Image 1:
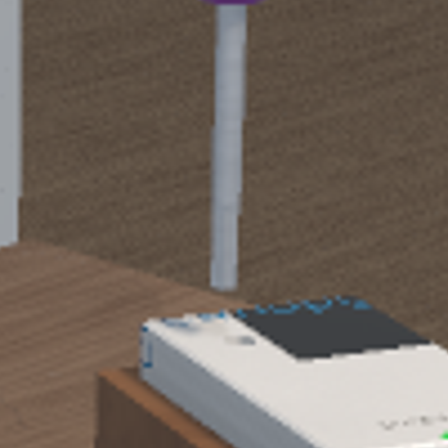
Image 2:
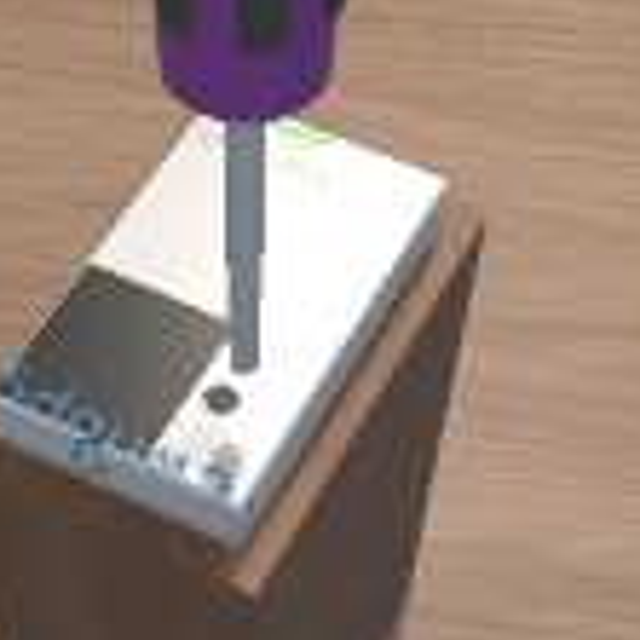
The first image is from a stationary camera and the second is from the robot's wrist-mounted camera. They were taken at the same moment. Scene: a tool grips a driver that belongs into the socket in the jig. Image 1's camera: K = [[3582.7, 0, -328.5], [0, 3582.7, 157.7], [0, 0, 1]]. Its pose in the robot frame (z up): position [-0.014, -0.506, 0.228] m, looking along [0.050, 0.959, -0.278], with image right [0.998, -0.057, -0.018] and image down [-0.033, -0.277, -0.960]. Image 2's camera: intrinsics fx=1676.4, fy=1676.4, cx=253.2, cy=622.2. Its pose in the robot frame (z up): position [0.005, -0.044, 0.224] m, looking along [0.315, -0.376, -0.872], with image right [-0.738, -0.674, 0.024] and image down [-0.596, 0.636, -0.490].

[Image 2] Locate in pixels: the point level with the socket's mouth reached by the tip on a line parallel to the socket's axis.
(243, 408)
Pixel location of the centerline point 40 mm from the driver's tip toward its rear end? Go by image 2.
(246, 27)
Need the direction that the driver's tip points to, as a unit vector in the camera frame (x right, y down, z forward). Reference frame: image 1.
[0.01, 0.97, 0.26]
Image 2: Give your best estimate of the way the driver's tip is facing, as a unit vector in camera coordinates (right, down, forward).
[-0.01, 0.48, 0.88]
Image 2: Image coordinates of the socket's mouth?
(221, 399)
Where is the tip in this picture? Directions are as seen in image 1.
(223, 286)
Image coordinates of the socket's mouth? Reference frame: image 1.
(239, 340)
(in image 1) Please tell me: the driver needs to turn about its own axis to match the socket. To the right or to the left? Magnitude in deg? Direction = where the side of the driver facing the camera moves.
Can't tell exactly from this view: probably between 28 degrees left and 16 degrees right. A closer look or another angle would help.
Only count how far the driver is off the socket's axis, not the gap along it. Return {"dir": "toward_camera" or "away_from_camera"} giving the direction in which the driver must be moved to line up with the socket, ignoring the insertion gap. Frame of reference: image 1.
{"dir": "away_from_camera"}
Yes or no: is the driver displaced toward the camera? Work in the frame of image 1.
Yes
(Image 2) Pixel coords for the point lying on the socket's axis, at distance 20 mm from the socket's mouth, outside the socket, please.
(223, 261)
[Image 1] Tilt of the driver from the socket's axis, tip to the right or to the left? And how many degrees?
0 degrees
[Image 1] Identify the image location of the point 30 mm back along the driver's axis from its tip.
(231, 32)
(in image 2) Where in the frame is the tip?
(244, 364)
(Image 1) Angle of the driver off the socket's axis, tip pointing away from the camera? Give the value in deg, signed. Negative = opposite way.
-1
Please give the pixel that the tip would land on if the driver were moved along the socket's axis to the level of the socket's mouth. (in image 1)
(222, 343)
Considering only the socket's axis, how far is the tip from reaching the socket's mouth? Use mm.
6.9 mm
